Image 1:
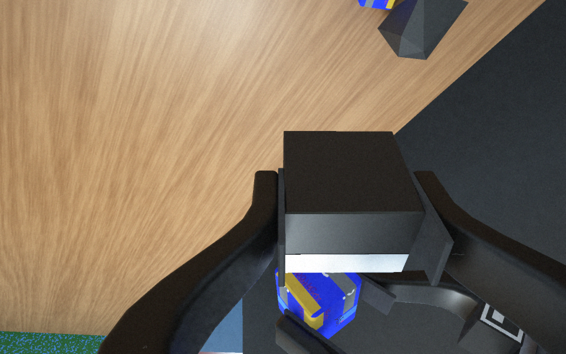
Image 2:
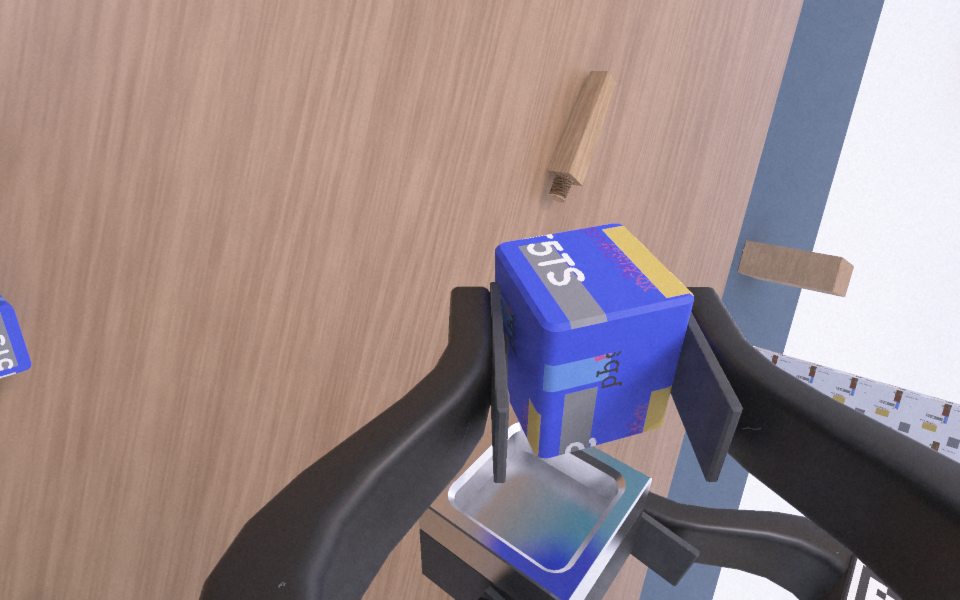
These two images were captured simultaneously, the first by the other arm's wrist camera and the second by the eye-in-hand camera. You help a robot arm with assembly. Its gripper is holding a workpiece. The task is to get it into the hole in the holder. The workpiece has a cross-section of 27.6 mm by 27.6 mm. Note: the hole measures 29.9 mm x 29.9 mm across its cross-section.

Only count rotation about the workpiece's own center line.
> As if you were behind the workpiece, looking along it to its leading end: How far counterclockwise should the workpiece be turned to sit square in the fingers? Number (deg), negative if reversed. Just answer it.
-17
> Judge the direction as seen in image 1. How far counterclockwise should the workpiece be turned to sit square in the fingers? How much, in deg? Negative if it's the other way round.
17
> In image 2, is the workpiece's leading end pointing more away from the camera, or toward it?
away
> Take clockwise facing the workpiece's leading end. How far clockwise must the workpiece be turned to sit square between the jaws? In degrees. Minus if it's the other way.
-17
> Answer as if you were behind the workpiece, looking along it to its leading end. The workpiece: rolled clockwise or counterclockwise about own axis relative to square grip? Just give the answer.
counterclockwise
